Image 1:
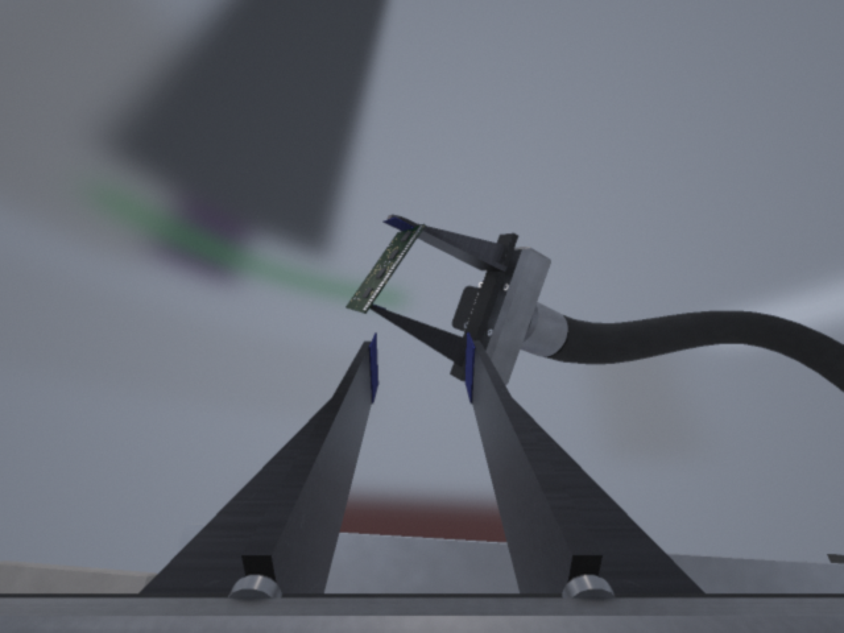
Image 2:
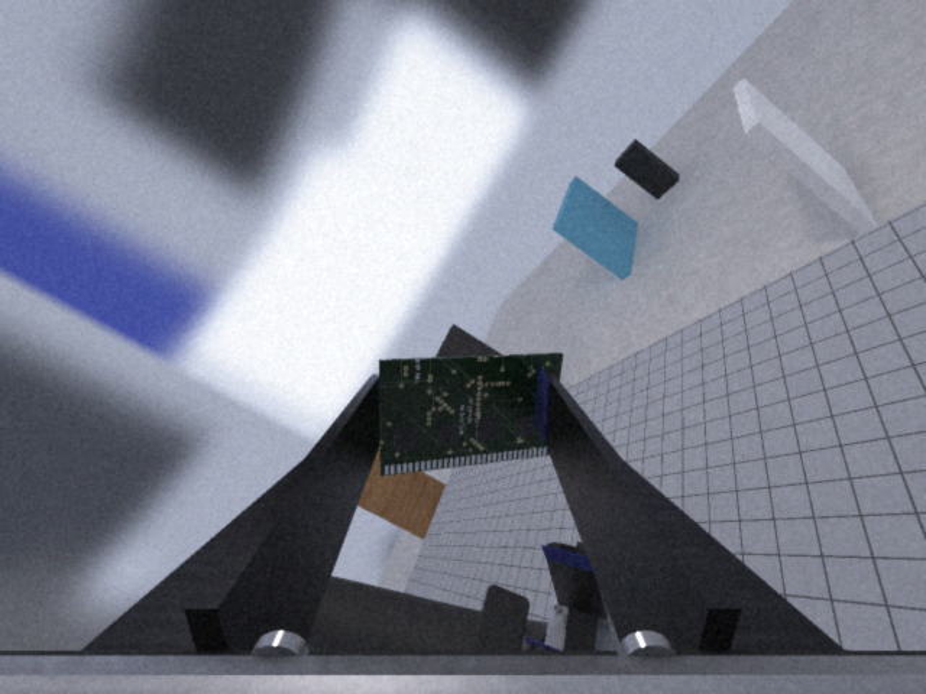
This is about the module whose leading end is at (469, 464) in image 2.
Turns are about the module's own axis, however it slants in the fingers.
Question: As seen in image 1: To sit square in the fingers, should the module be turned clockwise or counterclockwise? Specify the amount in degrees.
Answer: 16° counterclockwise
